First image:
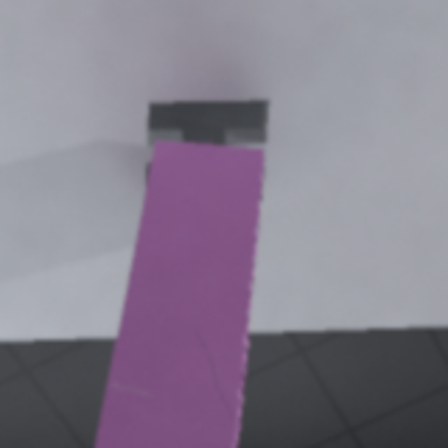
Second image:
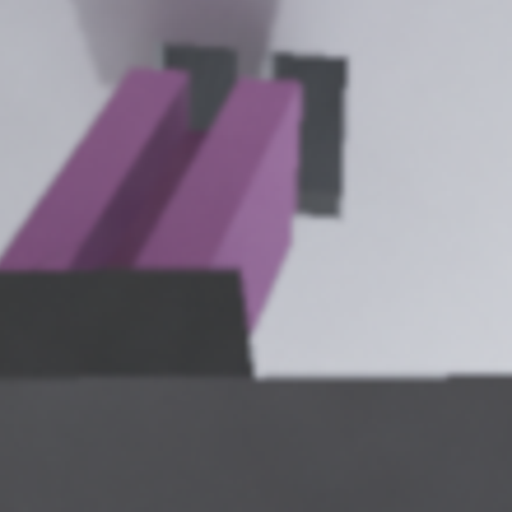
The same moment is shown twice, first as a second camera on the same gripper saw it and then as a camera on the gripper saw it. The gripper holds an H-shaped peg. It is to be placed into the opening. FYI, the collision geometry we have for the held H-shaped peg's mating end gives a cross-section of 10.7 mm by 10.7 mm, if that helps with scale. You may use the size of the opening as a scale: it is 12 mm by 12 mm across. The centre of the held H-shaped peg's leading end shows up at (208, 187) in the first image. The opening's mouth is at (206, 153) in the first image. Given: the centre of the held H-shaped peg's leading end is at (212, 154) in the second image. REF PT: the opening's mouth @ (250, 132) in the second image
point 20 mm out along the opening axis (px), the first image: (231, 267)
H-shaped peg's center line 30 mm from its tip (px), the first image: (178, 393)
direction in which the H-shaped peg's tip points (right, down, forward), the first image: [0.09, -0.61, 0.78]
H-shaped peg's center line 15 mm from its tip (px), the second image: (164, 242)
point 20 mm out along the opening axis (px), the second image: (211, 312)
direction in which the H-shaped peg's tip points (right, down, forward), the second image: [0.21, -0.28, 0.94]
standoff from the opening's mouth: 3.2 mm
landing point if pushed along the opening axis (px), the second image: (218, 128)
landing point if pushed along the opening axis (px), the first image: (204, 170)
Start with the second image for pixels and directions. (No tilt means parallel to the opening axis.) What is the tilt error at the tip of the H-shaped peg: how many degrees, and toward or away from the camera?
10.5° away from the camera
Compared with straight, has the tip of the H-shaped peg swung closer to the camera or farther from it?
farther
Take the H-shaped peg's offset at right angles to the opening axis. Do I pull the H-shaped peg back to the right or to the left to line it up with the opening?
right
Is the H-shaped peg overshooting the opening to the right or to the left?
left
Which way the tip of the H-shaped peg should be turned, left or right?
It should be turned to the left.
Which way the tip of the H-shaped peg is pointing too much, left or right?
It points too much to the right.
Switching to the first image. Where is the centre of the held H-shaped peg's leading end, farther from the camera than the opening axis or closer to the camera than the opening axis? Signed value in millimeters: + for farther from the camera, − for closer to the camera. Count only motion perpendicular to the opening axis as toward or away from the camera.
1.9
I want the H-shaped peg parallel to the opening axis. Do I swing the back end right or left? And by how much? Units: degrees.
right, 11.9°
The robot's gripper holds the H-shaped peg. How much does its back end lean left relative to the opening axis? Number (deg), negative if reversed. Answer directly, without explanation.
11.9
